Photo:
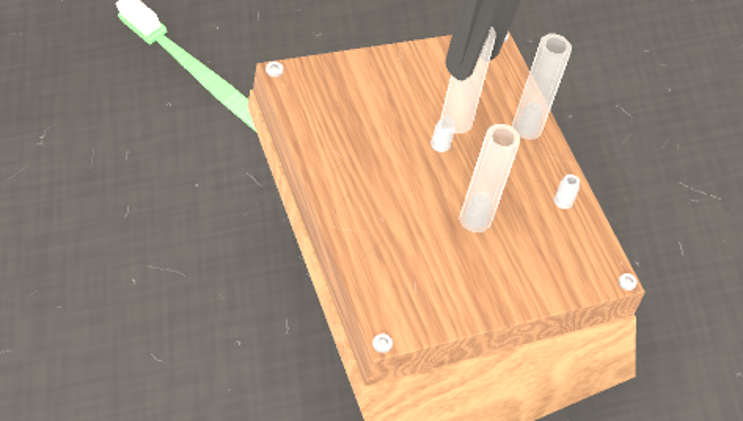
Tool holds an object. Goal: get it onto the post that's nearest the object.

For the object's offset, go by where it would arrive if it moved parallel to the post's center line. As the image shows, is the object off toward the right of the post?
Yes
